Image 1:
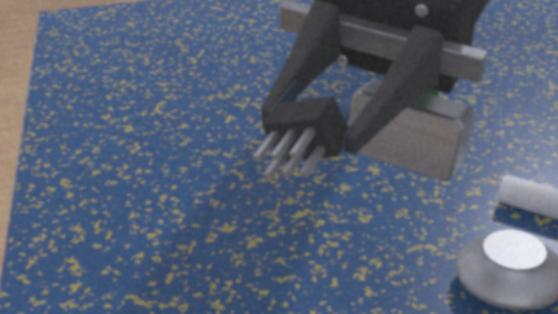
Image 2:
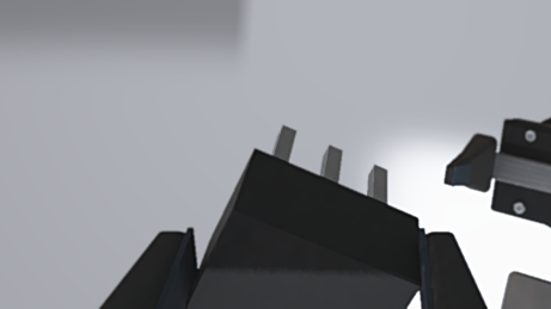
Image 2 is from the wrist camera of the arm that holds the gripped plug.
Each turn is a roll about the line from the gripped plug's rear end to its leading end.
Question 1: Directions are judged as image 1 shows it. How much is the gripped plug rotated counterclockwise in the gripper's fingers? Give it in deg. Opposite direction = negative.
26
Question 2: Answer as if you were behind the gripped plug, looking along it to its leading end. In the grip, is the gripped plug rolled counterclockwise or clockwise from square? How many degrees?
clockwise, 26 deg
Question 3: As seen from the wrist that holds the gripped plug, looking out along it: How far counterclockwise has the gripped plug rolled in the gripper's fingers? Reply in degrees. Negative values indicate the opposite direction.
-26
